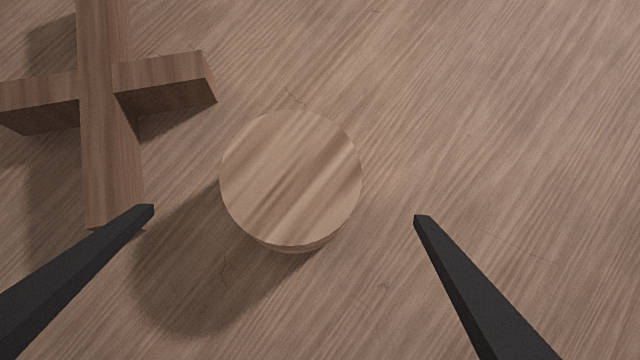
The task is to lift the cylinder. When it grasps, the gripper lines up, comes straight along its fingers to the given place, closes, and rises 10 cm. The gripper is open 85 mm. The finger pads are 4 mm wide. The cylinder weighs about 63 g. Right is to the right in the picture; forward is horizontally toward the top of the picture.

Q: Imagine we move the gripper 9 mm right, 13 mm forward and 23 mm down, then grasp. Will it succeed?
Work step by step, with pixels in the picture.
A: Open fingertips: [203, 187] and [418, 196]
Their height above the table: 45 mm
Way in: clear.
Between the pads: nothing. They close 9 mm short of it.
Answer: No

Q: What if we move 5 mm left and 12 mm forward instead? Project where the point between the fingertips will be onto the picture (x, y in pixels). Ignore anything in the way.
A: [271, 180]

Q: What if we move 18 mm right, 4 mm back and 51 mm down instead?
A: [331, 244]

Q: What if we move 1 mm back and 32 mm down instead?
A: [289, 230]

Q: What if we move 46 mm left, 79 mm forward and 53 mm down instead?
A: [207, 81]

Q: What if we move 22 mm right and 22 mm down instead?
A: [345, 224]

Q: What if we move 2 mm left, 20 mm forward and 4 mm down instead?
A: [281, 159]

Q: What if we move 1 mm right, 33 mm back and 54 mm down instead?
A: [293, 311]

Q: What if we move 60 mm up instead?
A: [260, 151]
